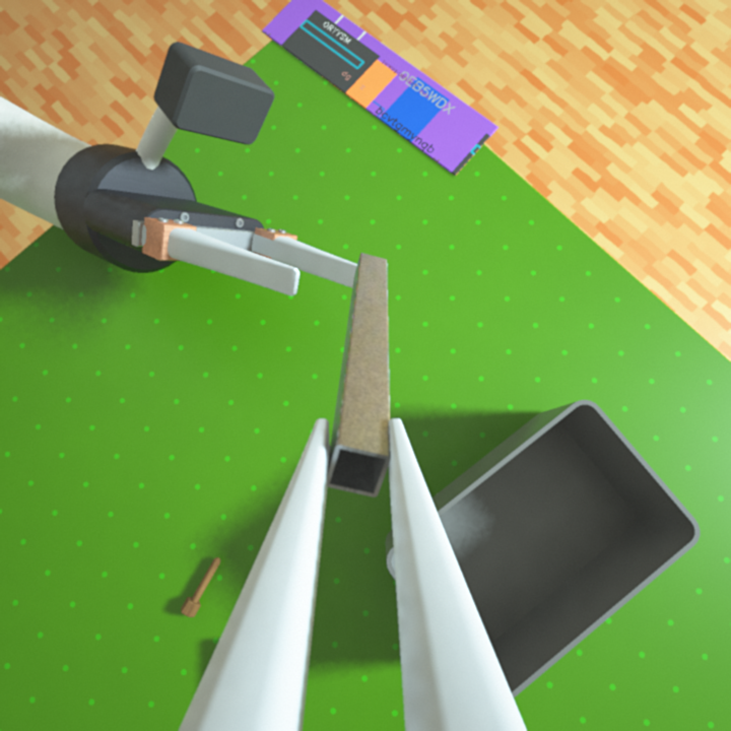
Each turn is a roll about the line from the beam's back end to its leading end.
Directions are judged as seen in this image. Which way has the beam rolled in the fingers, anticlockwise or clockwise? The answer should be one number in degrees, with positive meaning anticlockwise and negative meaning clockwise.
-15.2
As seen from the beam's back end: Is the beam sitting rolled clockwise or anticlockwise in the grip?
Clockwise
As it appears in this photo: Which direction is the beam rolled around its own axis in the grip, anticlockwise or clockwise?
Clockwise
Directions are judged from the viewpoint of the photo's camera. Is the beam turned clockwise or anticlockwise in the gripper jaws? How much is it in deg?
Clockwise, 15.2°
